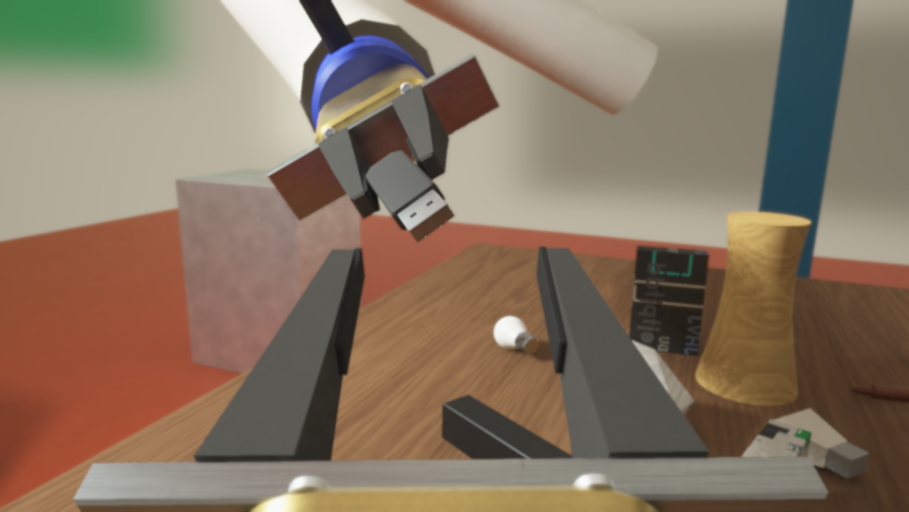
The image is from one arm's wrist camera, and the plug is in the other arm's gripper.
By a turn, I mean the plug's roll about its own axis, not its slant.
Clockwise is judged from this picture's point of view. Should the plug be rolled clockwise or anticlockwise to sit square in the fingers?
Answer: clockwise
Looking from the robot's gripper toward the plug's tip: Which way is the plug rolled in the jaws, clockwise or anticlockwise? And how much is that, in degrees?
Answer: clockwise, 3 degrees
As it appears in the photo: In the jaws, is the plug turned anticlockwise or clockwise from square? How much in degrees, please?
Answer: anticlockwise, 3 degrees
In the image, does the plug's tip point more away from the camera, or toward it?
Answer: toward
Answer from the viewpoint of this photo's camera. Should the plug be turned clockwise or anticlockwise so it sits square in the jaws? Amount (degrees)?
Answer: clockwise, 3 degrees
